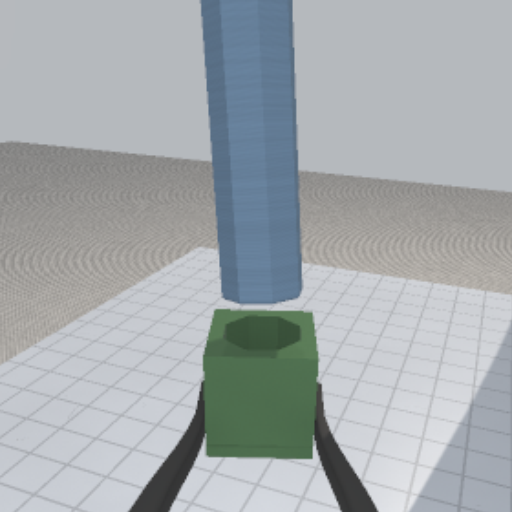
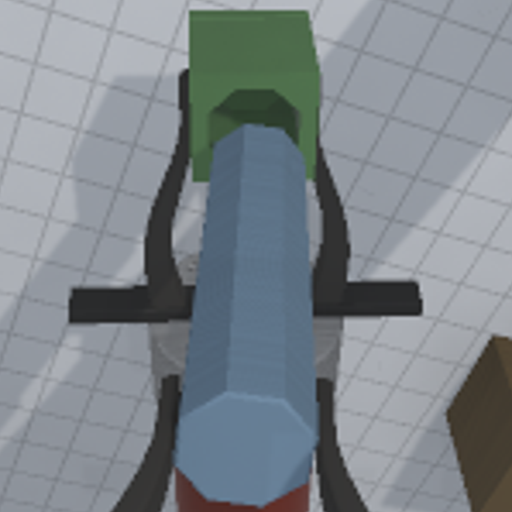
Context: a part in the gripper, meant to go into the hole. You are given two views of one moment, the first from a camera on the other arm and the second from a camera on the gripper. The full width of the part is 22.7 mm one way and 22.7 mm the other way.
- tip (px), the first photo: [263, 295]
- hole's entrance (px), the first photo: [262, 332]
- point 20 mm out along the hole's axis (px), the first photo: [263, 271]
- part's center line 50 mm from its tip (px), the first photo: [253, 118]
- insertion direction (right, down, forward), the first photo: [-0.02, 0.91, 0.41]
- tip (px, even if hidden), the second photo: [256, 166]
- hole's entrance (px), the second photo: [254, 129]
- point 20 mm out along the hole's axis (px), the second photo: [258, 173]
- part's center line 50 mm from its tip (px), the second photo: [252, 266]
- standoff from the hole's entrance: 13 mm
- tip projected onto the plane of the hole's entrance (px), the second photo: [254, 137]
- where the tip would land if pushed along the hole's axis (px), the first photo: [262, 335]
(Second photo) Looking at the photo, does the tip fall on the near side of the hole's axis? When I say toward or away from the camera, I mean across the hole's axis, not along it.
no
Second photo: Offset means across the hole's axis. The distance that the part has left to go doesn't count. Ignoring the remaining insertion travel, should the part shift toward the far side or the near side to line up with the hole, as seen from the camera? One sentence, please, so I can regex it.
It should shift toward the near side.
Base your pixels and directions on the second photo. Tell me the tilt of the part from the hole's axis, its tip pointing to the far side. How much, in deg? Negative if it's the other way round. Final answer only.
+10
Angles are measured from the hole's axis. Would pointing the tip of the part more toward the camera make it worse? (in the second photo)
No
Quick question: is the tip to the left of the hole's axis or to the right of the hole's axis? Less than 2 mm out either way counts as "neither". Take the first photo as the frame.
neither
